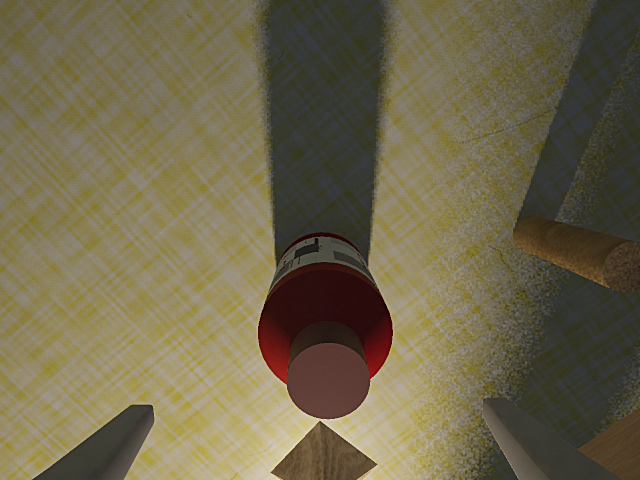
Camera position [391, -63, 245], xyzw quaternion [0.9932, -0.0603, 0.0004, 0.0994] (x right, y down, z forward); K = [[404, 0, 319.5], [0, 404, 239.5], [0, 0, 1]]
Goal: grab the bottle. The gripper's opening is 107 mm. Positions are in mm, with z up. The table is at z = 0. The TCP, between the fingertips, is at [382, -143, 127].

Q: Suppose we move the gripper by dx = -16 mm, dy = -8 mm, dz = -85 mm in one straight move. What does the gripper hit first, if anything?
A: The bottle

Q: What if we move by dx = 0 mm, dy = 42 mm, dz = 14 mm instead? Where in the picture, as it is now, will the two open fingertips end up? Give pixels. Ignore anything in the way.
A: [102, 305] and [496, 298]

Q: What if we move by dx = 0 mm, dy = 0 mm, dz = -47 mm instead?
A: [195, 347] and [439, 342]

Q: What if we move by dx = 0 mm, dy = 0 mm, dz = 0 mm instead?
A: [153, 412] and [482, 405]

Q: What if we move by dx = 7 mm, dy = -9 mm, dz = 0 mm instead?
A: [178, 434] and [503, 427]

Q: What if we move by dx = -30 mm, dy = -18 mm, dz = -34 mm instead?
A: [123, 409] and [379, 404]

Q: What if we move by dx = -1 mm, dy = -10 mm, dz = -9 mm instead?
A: [166, 423] and [470, 417]

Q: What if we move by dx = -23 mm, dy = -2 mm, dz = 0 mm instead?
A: [86, 426] and [413, 419]
